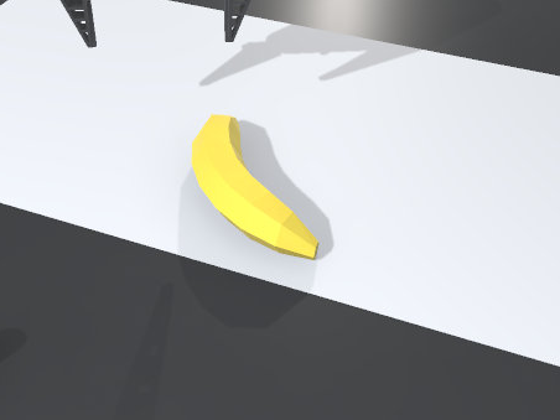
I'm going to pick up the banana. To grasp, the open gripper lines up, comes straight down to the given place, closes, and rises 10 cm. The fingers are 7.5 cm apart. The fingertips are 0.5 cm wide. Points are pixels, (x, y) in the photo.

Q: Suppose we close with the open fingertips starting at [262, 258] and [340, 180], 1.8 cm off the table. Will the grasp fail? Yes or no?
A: Yes
